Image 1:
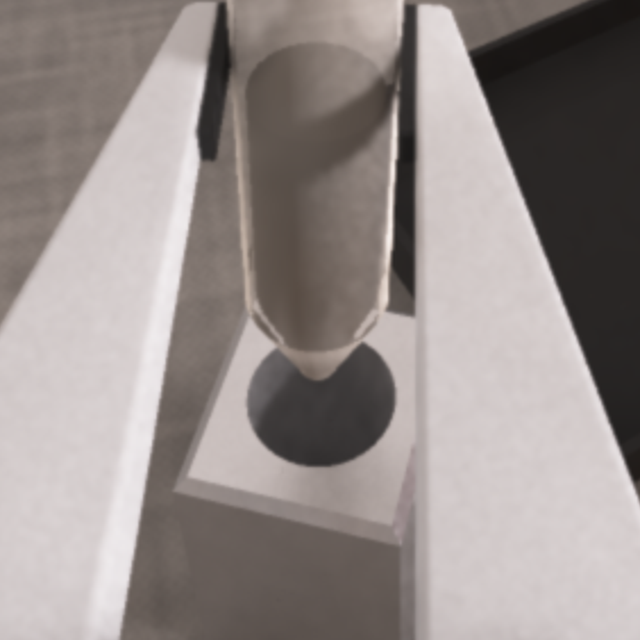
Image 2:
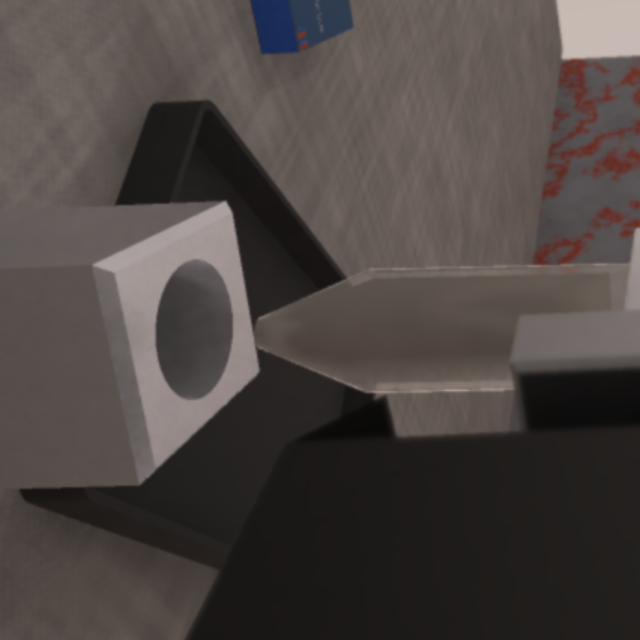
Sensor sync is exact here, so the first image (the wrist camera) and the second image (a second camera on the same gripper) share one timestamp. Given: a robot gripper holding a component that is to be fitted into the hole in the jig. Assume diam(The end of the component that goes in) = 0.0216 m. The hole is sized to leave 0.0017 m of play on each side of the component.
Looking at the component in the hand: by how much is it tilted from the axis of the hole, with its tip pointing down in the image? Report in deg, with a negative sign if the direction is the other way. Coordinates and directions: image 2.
-1
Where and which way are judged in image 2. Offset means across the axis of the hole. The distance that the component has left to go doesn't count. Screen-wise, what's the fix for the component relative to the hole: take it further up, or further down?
Take it further up on the screen.
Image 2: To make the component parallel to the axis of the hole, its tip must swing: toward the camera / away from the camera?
Away
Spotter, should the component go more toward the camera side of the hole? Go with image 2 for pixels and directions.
No
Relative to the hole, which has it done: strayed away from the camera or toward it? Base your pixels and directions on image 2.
toward
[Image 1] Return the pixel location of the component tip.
[317, 365]
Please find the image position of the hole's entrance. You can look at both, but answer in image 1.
[321, 396]
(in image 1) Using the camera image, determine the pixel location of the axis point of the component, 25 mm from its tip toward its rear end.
[317, 266]
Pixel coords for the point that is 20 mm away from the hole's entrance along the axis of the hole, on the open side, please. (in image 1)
[317, 327]
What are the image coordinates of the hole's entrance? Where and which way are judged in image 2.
[197, 329]
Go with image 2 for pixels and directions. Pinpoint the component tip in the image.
[260, 332]
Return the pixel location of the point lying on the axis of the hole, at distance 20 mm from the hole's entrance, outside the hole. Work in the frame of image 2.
[307, 325]
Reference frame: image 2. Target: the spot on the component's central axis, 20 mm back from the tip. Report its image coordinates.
[374, 330]
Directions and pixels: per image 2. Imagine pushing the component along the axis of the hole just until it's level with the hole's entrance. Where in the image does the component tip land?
[191, 335]
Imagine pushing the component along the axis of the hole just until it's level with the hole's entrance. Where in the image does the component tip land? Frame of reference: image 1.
[320, 407]
